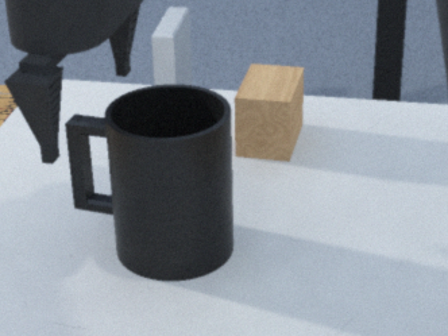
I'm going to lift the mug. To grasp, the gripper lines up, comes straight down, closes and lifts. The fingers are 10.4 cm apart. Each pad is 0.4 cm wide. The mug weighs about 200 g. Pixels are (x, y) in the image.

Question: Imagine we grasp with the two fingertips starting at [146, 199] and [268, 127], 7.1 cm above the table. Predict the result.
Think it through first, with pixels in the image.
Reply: Way in: clear.
The fingers overlap it by 2.2 cm from their tips.
They meet a corner or a slope.
That's too steep for friction to hold.
Answer: It slips out as the fingers close.
